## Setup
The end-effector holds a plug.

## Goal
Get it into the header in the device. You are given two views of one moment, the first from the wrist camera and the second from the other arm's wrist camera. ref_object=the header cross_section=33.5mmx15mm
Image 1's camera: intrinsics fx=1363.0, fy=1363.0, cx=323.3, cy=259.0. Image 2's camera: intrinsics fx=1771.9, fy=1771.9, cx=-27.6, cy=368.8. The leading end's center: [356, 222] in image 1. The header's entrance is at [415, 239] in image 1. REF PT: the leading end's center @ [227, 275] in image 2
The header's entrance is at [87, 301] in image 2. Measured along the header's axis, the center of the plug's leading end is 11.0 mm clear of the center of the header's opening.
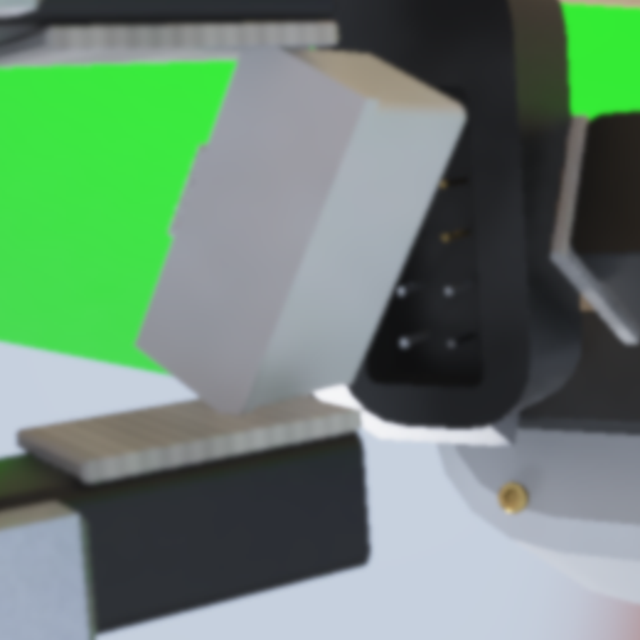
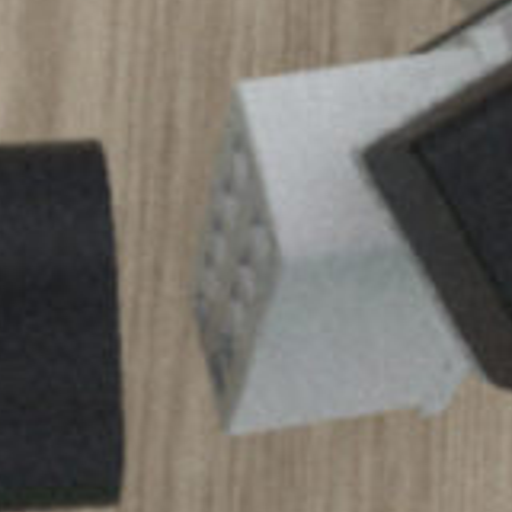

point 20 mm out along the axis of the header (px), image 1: [324, 259]
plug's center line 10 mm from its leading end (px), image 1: [298, 227]
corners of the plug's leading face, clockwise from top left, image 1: [362, 50], [470, 109], [349, 390], [255, 321]
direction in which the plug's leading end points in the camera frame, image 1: [0.59, -0.07, 0.80]
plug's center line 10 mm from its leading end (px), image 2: [356, 254]
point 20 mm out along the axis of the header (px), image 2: [356, 286]
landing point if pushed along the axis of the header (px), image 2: [83, 283]
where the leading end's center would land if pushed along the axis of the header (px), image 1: [404, 213]
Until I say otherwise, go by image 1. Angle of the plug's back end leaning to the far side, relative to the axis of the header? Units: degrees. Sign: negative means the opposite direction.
5
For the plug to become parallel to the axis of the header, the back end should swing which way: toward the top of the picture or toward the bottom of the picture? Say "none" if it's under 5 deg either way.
none
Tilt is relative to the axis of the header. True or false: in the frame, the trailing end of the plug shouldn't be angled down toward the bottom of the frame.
False
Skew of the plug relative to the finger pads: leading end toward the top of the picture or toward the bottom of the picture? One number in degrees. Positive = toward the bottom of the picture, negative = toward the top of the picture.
3
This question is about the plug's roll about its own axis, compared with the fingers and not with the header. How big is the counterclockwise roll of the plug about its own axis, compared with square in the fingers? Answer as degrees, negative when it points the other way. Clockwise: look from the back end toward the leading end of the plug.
-29
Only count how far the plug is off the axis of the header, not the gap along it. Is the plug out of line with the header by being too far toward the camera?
No
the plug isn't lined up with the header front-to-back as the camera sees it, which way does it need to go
forward, toward the camera
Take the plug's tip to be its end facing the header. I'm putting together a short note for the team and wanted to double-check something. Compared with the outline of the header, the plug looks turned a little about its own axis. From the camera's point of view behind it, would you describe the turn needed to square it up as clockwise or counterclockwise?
Counterclockwise
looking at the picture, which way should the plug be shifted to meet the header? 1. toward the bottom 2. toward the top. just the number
1
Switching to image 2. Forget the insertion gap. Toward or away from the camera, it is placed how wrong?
Too far away from the camera
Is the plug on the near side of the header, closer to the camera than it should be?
No
